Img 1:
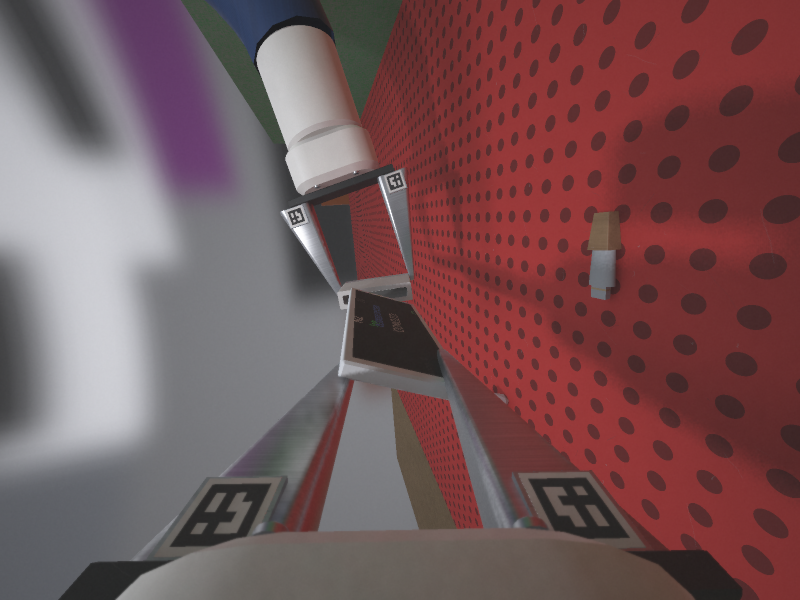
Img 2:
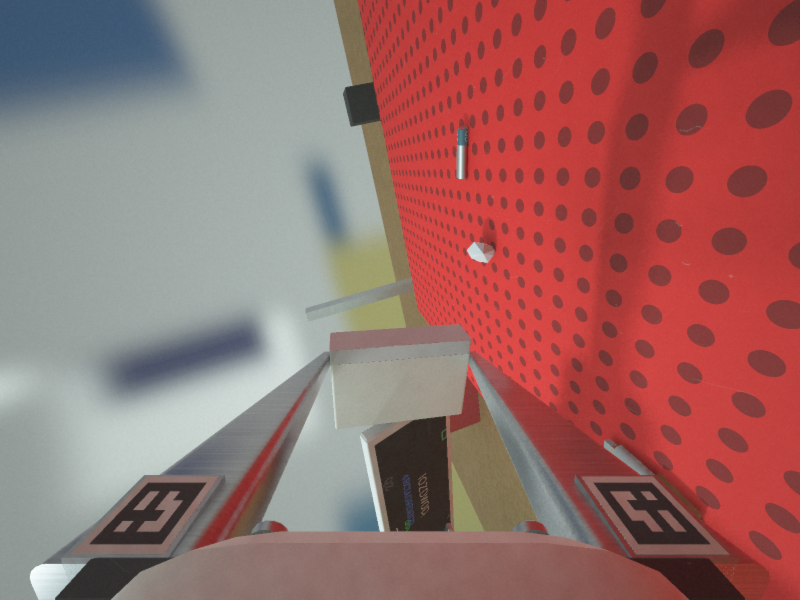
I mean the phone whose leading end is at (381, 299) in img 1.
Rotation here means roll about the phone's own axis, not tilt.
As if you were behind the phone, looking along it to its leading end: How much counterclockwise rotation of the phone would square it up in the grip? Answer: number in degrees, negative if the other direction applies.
+18.1
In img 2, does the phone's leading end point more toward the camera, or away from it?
Toward
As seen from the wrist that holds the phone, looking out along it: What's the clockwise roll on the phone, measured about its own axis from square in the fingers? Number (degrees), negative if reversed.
+18.1
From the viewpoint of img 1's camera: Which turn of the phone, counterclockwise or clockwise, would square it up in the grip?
Counterclockwise
